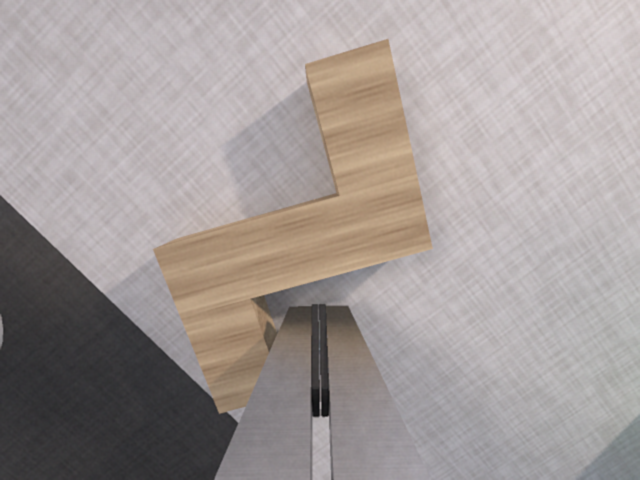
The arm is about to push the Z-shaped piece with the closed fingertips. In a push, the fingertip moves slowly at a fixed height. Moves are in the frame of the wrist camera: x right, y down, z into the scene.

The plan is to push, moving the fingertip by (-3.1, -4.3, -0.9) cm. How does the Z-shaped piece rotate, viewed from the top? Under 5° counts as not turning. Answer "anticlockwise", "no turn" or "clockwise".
clockwise

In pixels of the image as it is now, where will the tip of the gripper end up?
(229, 202)

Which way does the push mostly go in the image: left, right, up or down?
up

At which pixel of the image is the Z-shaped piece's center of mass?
(295, 243)

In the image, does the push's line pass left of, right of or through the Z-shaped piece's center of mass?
Left of it

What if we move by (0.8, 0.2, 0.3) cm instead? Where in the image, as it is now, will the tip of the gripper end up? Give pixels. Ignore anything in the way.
(338, 321)

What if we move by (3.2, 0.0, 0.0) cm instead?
(404, 319)

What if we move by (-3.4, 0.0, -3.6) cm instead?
(187, 354)
